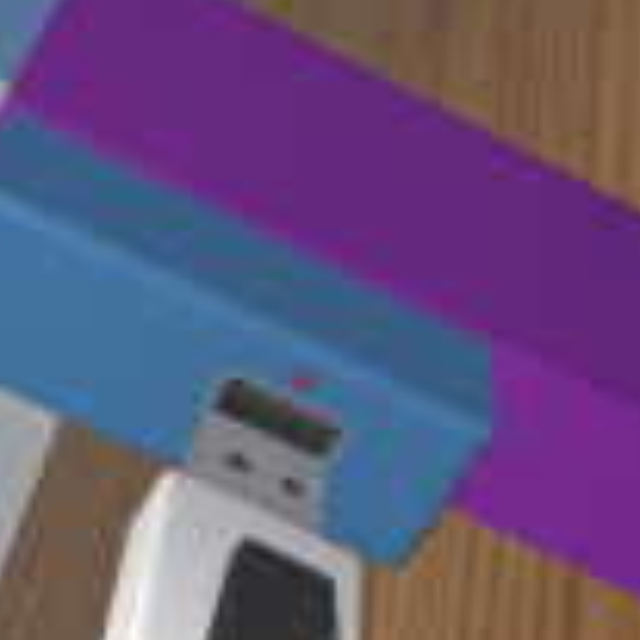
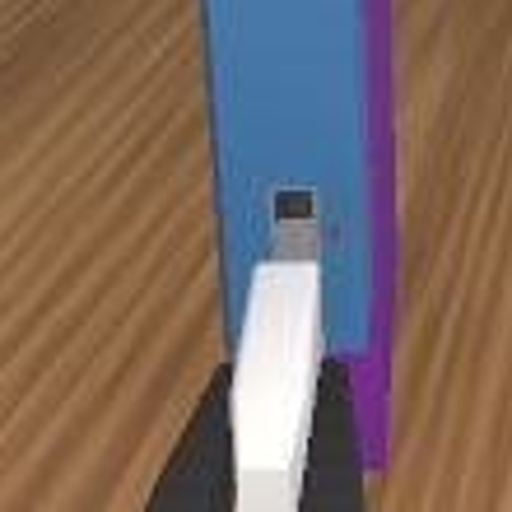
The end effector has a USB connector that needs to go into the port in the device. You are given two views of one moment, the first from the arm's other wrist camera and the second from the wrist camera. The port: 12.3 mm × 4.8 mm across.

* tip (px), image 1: (257,453)
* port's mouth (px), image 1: (275,420)
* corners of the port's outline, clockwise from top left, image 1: (231,375), (343,428), (319,465), (207,413)
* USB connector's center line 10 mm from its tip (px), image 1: (248,527)
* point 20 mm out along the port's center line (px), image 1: (256,572)
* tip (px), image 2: (298,258)
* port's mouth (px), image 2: (295,232)
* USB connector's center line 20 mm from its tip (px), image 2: (282,385)
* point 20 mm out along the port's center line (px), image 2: (273,347)
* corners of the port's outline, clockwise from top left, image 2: (274,191), (311,190), (315,272), (278,273)
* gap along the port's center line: 7.7 mm
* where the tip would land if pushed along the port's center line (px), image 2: (305,218)
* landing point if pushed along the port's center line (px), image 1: (264,400)
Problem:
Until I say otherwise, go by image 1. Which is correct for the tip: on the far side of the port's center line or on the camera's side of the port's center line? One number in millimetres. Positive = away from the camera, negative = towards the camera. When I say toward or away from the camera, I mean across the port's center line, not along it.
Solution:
-2.1
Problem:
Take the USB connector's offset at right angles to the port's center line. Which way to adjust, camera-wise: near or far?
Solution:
Far.
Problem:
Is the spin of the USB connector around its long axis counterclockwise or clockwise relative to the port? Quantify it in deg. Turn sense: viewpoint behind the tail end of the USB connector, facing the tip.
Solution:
0 degrees
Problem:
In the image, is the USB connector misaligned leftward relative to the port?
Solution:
Yes
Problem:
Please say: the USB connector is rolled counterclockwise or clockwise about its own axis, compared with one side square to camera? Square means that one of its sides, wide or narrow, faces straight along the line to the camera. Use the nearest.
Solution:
clockwise
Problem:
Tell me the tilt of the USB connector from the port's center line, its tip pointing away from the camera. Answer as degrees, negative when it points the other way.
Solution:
2
